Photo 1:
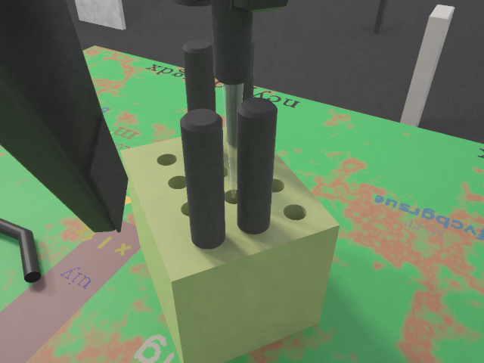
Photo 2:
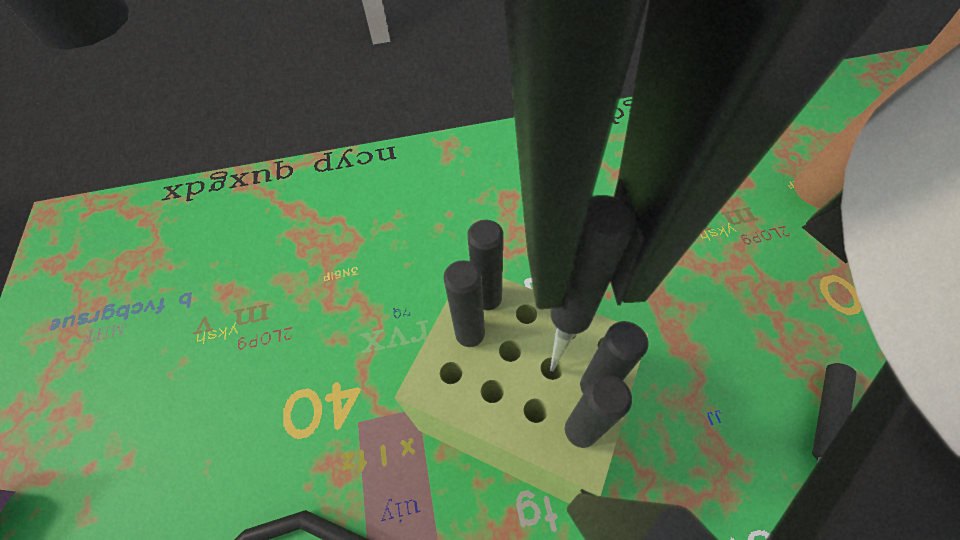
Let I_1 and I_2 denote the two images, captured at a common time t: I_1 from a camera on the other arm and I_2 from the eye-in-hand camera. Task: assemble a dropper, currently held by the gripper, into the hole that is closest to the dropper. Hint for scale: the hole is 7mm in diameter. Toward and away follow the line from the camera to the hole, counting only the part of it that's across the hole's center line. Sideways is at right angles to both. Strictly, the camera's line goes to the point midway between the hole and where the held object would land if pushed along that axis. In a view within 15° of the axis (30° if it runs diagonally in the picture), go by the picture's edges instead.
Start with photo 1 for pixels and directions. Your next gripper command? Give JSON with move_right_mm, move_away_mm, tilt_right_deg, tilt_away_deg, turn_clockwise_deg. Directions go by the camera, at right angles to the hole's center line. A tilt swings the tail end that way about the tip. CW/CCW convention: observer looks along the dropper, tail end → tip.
{"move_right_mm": 0.3, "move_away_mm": 0.3, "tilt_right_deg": 0, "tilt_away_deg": 0, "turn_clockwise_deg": 0}
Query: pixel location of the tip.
(233, 196)
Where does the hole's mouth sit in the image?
(234, 196)
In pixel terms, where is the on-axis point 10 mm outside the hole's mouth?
(234, 171)
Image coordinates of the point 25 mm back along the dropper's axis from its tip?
(233, 127)
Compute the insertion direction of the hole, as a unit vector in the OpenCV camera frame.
[-0.01, 0.78, 0.62]
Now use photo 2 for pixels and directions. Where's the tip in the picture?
(552, 369)
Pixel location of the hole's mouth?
(551, 368)
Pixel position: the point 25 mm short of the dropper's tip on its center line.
(562, 339)
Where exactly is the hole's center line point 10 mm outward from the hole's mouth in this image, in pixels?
(555, 357)
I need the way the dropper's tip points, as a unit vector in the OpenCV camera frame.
[0.03, 0.50, 0.87]
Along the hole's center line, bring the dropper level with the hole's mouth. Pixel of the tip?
(552, 369)
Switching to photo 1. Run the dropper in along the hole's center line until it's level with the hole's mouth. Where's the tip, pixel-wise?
(233, 197)
